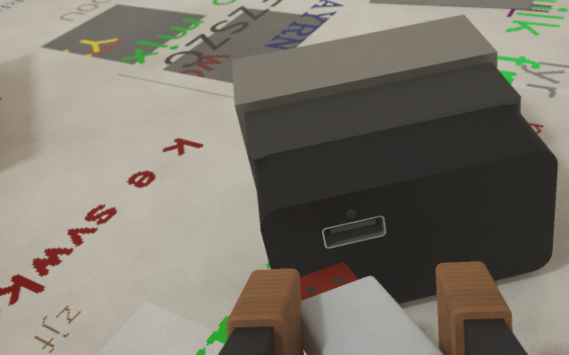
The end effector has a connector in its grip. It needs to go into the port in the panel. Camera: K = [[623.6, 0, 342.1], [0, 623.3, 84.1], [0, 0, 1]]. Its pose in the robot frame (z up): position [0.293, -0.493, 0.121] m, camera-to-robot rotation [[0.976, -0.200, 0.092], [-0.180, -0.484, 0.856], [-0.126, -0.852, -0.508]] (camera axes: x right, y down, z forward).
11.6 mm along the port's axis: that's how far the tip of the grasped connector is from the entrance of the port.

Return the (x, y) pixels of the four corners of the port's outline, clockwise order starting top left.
(323, 229), (382, 216), (384, 234), (326, 247)
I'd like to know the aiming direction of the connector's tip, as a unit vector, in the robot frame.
[-0.23, 0.93, -0.29]
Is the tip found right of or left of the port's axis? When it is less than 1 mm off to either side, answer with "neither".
Left
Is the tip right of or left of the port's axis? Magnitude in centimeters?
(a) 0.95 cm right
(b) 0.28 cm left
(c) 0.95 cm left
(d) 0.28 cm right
c
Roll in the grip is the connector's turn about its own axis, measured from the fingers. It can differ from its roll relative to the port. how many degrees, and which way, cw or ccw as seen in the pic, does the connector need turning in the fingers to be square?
7° cw
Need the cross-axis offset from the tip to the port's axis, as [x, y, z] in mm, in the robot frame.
[9.6, 0.0, -0.7]
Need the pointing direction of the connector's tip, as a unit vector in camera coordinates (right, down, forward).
[-0.36, -0.16, 0.92]
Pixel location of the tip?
(317, 281)
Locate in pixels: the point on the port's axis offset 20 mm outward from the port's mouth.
(375, 307)
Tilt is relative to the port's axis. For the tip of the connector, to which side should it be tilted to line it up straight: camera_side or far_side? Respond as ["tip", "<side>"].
["tip", "camera_side"]
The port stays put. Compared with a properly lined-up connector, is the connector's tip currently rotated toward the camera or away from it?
The tip is rotated 17° away from the camera.
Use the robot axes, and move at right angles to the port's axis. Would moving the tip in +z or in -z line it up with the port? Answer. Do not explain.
-z
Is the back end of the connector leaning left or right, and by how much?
Right, 14°
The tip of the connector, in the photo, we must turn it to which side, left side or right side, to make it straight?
right
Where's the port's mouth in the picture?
(354, 232)
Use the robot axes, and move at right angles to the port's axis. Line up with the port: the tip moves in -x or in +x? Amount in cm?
0.96 cm +x
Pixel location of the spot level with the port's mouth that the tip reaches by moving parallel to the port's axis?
(309, 239)
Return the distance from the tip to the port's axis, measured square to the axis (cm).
0.96
